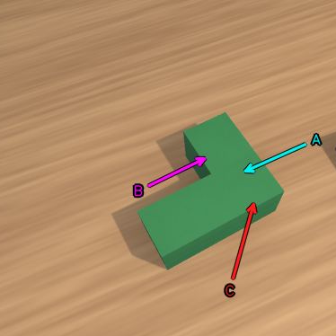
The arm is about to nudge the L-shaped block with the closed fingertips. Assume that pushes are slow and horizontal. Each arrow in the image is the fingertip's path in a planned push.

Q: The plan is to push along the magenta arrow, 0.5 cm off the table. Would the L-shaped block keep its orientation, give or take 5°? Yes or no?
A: No
